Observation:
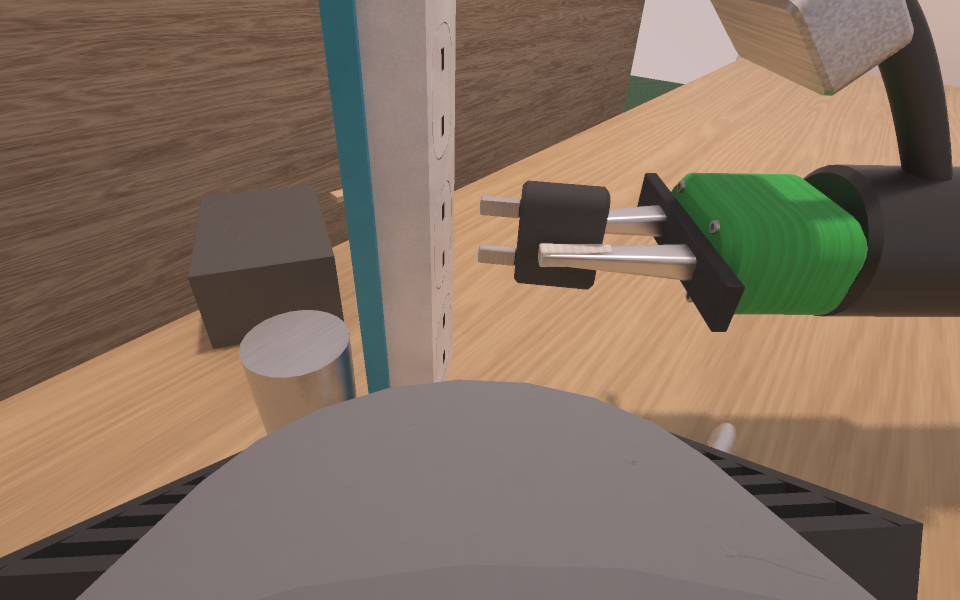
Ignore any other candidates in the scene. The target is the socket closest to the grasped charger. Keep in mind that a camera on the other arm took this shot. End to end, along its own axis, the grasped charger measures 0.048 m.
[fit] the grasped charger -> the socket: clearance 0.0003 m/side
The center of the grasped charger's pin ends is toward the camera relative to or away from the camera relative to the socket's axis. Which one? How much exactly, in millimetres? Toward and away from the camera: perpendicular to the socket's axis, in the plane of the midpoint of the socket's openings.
Can't tell exactly from this view: probably between 10.0 mm toward and 1.0 mm away. I'd look again from closer, or from another side.
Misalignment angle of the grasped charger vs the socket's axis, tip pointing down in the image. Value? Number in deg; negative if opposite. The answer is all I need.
1
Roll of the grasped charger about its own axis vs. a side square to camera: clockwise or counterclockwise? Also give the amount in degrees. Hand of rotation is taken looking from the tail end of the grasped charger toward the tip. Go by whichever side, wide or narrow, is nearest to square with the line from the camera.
Counterclockwise, 29°
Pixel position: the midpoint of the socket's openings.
(443, 235)
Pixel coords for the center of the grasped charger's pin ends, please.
(479, 230)
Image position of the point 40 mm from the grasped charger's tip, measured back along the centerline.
(579, 239)
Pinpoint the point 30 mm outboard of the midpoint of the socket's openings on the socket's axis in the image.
(515, 242)
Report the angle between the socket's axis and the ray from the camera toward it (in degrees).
80°
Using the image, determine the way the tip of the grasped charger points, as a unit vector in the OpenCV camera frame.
[-0.99, -0.10, 0.07]
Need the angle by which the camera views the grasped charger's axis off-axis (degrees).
85°
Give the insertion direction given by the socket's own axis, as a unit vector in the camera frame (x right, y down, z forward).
[-0.99, -0.11, 0.09]
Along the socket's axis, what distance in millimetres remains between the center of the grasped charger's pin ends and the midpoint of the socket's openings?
15.2 mm
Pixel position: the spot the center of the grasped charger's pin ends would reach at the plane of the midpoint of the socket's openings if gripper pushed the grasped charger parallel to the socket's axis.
(442, 226)
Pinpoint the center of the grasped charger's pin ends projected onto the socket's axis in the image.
(479, 239)
